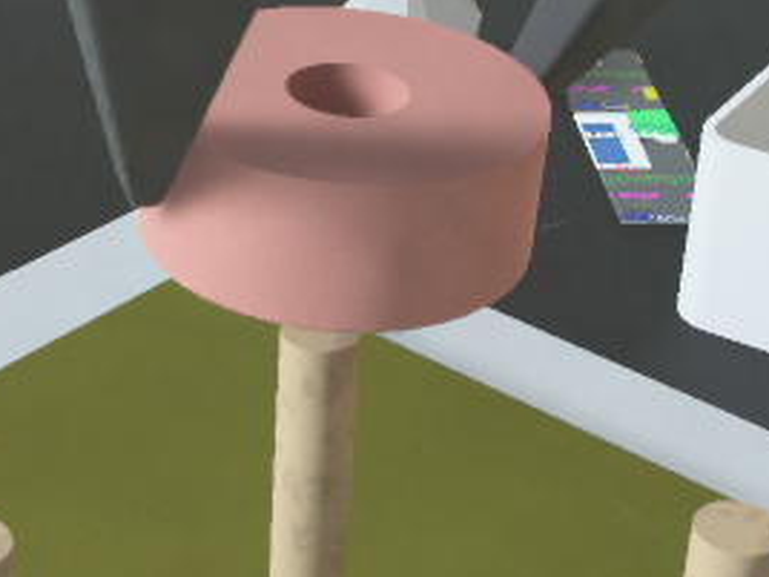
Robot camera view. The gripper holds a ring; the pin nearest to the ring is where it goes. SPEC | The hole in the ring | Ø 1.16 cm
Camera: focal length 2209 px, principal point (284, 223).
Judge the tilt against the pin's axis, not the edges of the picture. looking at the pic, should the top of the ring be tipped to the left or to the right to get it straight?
left
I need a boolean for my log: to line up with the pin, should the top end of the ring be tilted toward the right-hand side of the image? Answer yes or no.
no
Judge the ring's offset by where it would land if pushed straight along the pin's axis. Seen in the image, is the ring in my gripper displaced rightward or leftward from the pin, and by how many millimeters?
Rightward, 0.8 mm
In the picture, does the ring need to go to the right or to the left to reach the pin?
It needs to go to the left.
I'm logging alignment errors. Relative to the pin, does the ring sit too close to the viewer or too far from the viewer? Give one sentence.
It sits too close to the viewer.
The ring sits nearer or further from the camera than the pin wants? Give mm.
Nearer, 1.3 mm.
